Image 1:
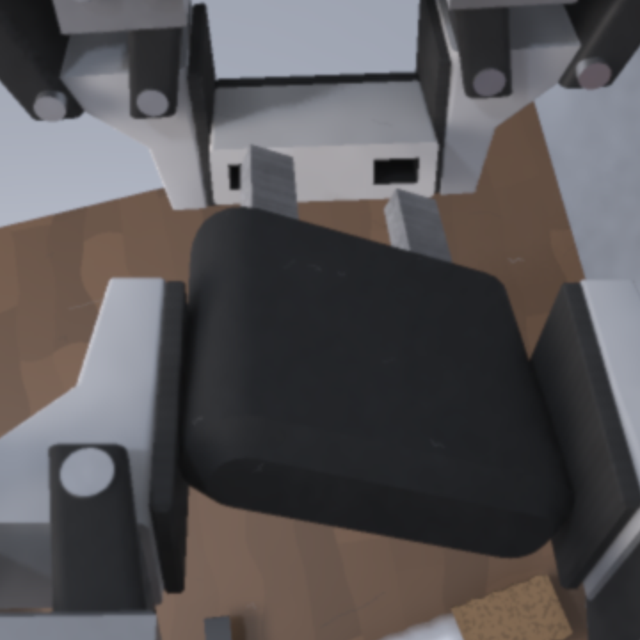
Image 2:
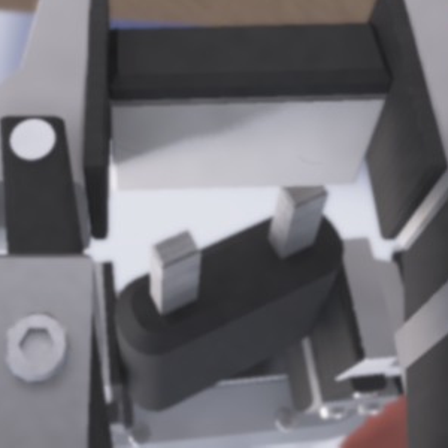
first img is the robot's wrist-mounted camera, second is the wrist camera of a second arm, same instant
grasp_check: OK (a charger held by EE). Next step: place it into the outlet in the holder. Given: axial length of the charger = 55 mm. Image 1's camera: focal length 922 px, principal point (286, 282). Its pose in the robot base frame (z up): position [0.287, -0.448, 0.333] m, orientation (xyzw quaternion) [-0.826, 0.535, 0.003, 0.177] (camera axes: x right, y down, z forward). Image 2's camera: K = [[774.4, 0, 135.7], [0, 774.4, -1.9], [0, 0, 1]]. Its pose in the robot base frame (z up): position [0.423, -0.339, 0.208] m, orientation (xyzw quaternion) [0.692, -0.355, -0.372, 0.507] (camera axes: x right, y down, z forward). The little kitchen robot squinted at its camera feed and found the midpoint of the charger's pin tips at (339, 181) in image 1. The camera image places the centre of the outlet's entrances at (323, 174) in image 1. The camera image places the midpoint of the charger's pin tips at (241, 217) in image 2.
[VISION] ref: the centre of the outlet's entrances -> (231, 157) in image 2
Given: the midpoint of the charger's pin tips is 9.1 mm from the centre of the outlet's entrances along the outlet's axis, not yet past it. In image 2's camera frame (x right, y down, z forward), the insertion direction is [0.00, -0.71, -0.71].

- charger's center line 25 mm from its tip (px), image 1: (357, 302)
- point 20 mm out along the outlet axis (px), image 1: (331, 254)
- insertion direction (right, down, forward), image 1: [-0.02, -0.64, 0.77]
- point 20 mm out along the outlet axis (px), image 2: (221, 226)
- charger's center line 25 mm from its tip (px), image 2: (230, 285)
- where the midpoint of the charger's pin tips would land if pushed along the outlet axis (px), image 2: (247, 184)
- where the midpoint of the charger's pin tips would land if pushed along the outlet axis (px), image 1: (335, 148)

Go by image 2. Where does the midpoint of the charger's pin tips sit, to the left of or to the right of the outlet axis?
right

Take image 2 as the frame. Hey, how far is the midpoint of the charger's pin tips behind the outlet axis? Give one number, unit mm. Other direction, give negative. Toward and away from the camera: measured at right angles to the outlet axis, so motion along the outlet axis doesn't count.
-3.9

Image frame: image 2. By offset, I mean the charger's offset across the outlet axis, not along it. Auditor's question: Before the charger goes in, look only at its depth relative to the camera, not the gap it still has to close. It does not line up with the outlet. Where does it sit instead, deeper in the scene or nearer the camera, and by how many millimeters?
Nearer the camera, 3.9 mm

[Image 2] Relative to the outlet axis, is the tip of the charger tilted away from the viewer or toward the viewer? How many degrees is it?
2° toward

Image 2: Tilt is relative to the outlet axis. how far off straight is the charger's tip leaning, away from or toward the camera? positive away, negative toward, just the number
-2°

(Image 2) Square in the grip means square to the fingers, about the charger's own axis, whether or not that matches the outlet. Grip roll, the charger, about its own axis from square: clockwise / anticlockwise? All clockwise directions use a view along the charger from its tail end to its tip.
clockwise

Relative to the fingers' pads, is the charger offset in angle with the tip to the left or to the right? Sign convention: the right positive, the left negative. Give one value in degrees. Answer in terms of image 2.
-1

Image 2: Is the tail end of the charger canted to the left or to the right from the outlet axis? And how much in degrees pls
1° right

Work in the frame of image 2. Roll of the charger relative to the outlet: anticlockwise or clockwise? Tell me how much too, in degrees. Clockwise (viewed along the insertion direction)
23° clockwise

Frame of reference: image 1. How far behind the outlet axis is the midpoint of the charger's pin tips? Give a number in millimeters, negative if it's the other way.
-4.3

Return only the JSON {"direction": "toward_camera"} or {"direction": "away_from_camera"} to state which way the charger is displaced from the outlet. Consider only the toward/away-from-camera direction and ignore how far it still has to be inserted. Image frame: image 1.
{"direction": "toward_camera"}
